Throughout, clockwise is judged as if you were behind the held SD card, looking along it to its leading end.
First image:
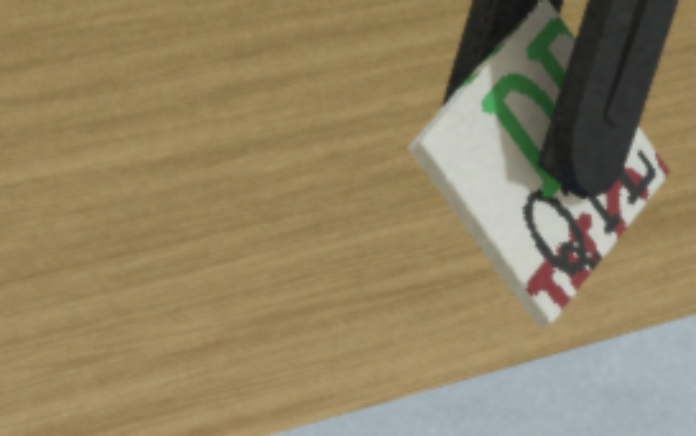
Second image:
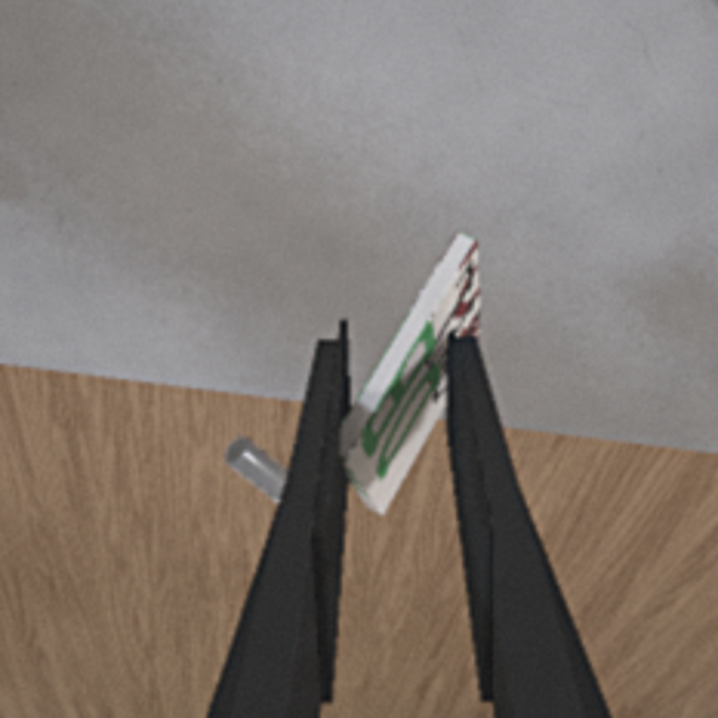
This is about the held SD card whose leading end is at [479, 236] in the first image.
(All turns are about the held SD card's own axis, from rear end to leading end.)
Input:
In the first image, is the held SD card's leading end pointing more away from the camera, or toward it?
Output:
toward
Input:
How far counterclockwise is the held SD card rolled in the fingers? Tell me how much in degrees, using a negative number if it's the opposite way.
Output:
-32
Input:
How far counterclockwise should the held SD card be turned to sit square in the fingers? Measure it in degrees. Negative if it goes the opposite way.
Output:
+32
